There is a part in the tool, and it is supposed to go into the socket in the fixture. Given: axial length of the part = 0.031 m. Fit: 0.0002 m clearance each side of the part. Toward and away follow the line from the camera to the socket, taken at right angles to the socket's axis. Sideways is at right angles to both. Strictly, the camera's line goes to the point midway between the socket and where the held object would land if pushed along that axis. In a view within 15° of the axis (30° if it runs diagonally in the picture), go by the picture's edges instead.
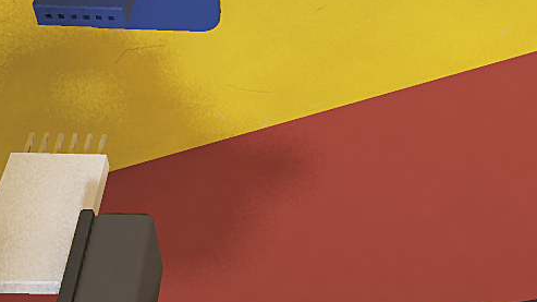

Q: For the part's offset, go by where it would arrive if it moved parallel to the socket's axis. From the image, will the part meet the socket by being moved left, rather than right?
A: Yes

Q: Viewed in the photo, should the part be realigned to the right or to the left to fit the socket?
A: Left

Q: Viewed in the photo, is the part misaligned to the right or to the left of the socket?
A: Right
